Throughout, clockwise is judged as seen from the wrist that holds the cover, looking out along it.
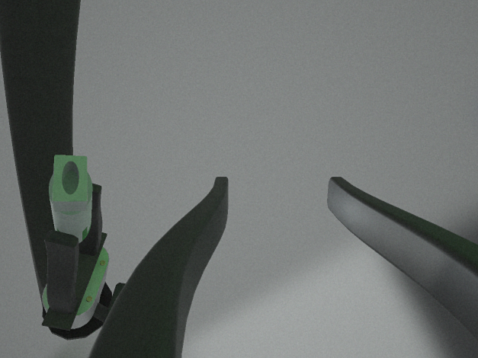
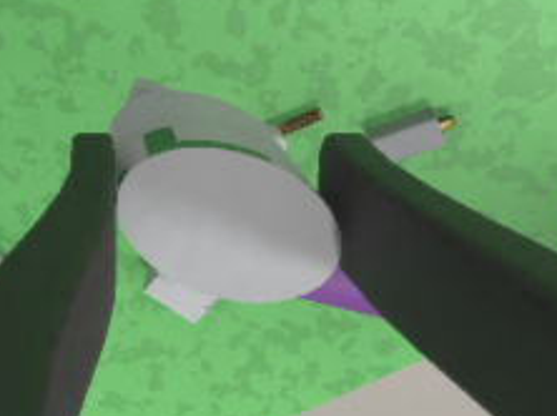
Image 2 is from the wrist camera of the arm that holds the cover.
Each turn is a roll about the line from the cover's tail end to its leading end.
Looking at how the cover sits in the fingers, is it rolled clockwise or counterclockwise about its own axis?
clockwise
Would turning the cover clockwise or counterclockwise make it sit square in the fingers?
counterclockwise
